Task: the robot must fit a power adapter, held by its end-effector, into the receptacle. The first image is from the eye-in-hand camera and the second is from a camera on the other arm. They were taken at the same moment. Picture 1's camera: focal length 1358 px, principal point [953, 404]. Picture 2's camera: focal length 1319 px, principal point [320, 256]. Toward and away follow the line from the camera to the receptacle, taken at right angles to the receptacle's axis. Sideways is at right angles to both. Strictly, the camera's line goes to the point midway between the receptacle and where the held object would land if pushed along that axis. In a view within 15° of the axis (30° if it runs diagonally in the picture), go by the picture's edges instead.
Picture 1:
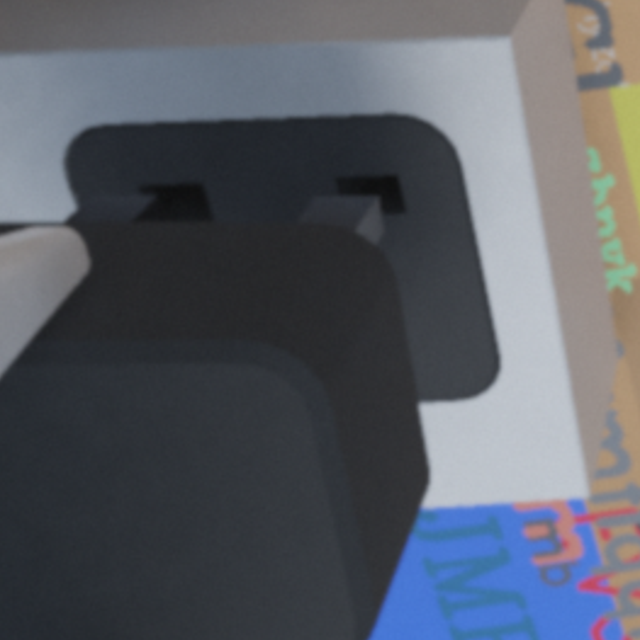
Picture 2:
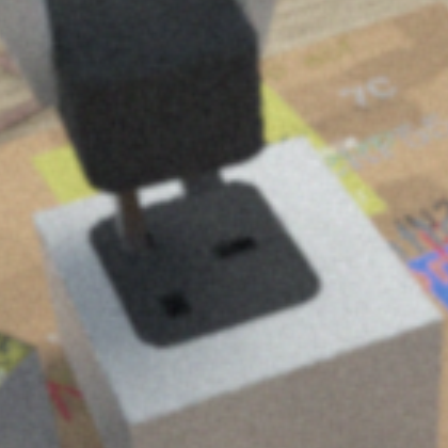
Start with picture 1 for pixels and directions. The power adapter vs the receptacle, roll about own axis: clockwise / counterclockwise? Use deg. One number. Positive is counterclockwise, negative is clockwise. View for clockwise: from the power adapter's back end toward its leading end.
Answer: -3
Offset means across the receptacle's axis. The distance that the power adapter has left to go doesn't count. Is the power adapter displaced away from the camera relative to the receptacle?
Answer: No
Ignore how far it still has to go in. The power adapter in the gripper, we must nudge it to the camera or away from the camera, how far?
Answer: Away from the camera, 5.4 mm.
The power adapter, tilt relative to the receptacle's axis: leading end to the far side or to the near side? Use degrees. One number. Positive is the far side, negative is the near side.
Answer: 0
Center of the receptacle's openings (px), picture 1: [295, 272]
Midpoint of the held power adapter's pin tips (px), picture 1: [261, 291]
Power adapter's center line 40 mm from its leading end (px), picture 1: [108, 503]
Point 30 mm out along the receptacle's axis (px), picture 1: [206, 400]
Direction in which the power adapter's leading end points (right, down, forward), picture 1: [-0.11, -0.52, 0.85]
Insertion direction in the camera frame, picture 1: [-0.11, -0.52, 0.85]
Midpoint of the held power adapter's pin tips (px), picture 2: [165, 198]
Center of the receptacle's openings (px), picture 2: [201, 258]
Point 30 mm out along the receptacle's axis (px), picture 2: [187, 139]
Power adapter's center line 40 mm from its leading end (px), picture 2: [142, 21]
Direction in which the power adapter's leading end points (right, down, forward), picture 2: [0.03, 0.75, 0.66]
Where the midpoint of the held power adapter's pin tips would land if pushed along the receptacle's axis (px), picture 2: [174, 258]
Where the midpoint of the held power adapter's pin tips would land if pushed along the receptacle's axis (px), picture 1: [304, 232]
